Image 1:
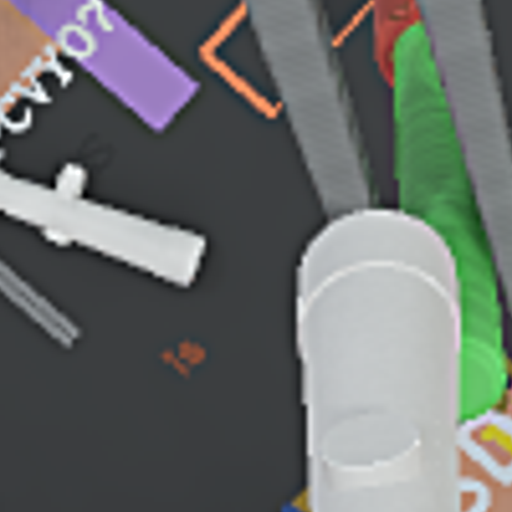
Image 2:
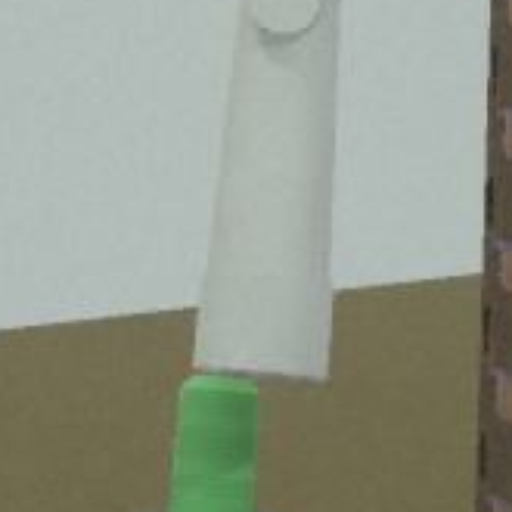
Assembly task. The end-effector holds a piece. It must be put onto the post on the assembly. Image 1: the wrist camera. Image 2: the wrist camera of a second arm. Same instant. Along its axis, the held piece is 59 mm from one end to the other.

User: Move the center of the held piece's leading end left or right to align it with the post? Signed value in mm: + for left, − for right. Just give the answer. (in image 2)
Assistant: 3.2

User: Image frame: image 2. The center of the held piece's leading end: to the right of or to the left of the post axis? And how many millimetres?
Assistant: Right, 3.2 mm

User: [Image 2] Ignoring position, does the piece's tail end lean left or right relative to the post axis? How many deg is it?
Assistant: 0°

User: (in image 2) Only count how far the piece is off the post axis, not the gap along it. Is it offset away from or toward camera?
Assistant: Toward

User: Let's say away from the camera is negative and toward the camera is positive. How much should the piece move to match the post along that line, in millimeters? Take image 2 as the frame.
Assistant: -10.2 mm
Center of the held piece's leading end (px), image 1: [377, 279]
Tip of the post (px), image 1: [456, 387]
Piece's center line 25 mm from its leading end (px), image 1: [384, 464]
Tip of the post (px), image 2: [222, 377]
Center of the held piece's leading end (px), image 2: [259, 376]
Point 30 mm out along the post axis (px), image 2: [251, 55]
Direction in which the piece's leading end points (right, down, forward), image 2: [-0.09, 0.98, -0.19]
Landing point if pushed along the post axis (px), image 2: [259, 378]
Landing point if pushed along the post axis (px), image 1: [377, 278]
